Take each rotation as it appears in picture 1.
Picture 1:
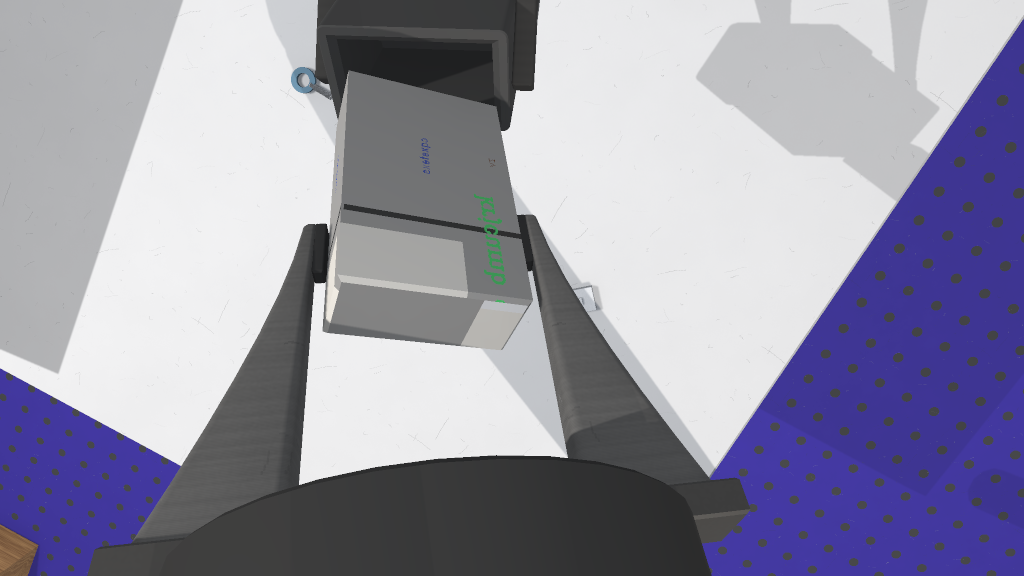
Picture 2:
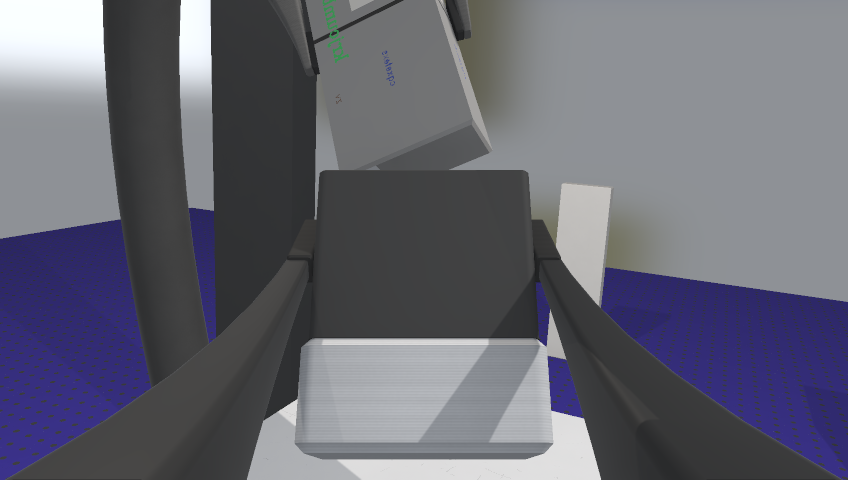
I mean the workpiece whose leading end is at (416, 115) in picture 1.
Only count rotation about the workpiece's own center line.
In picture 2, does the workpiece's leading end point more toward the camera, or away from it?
Toward

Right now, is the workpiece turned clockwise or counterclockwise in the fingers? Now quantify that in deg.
Clockwise, 17 degrees

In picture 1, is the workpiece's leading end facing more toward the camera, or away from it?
Away

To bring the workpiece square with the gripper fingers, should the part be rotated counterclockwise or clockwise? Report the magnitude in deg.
Counterclockwise, 17 degrees
